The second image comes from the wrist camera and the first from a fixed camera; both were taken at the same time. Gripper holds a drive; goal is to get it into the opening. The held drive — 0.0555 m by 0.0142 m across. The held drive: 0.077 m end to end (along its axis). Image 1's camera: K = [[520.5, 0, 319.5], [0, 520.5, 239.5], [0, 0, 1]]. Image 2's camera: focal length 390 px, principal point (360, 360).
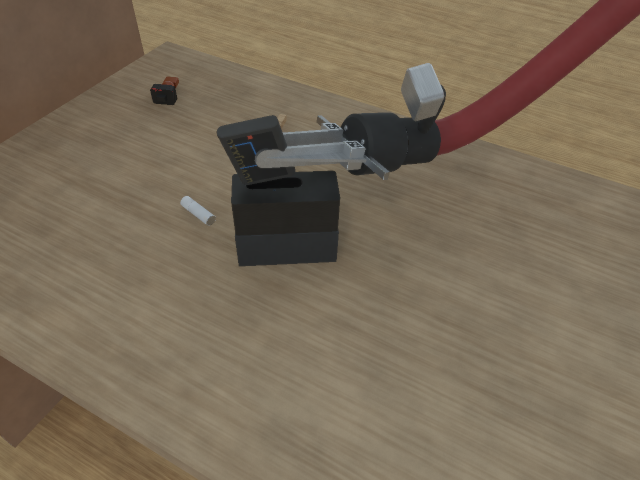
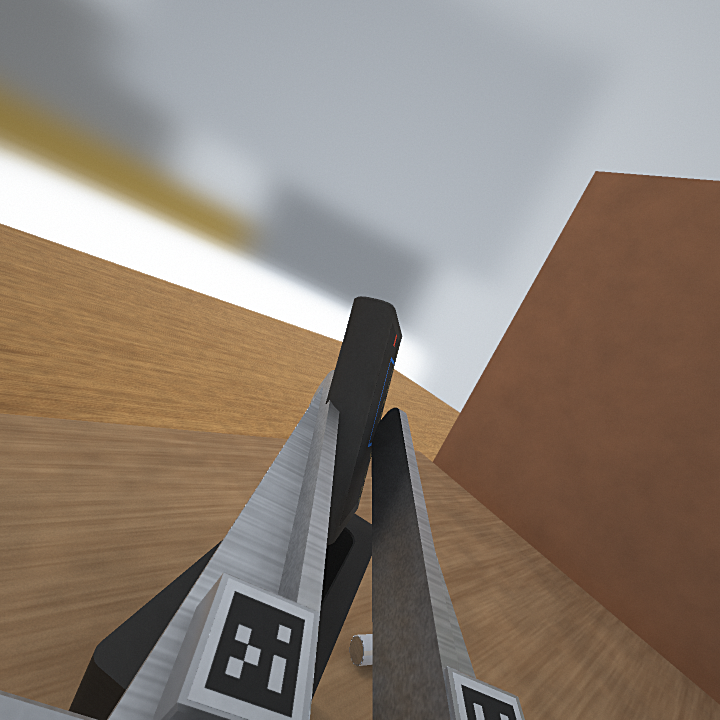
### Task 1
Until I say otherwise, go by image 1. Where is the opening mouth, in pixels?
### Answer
(274, 182)
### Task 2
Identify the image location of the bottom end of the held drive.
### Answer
(268, 175)
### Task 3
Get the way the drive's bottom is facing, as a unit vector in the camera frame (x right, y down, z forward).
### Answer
[0.16, 0.46, 0.88]
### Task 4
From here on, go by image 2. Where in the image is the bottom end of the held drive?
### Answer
(329, 518)
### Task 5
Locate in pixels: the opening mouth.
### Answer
(317, 562)
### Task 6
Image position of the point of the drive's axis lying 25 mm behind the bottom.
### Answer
(346, 451)
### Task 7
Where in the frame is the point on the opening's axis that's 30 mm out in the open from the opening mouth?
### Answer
(354, 492)
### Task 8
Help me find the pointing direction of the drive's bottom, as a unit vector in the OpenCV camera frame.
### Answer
[-0.26, 0.96, -0.10]
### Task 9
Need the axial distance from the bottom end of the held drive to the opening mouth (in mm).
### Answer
14
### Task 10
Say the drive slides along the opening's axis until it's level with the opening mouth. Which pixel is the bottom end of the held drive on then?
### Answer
(313, 548)
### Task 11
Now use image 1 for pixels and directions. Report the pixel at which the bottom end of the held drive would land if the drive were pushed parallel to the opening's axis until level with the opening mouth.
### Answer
(269, 185)
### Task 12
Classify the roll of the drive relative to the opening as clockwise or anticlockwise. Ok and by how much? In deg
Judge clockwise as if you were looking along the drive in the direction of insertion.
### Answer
1° anticlockwise
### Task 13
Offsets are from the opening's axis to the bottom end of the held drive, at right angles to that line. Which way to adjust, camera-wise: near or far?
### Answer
Far.
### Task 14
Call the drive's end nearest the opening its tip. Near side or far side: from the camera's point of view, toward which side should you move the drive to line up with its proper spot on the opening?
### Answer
Far side
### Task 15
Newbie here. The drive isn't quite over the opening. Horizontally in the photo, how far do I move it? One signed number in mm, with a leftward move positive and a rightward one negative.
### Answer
-5 mm
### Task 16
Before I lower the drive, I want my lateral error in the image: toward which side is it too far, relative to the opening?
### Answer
The left.
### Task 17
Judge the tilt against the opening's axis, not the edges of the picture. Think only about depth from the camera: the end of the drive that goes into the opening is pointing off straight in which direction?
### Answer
Away from the camera
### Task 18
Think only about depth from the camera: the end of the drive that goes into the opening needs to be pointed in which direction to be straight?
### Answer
Toward the camera
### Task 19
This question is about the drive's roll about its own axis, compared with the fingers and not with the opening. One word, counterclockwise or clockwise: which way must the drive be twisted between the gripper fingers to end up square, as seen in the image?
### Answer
counterclockwise
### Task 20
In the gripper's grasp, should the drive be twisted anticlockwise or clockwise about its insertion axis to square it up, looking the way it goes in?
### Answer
Anticlockwise
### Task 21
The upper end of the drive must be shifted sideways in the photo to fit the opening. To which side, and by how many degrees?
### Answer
Right, 12°
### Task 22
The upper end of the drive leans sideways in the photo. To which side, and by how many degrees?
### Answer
Left, 12°
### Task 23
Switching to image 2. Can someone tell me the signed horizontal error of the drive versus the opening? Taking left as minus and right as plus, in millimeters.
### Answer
-4 mm
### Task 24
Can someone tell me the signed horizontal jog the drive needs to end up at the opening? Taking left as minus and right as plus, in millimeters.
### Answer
+4 mm
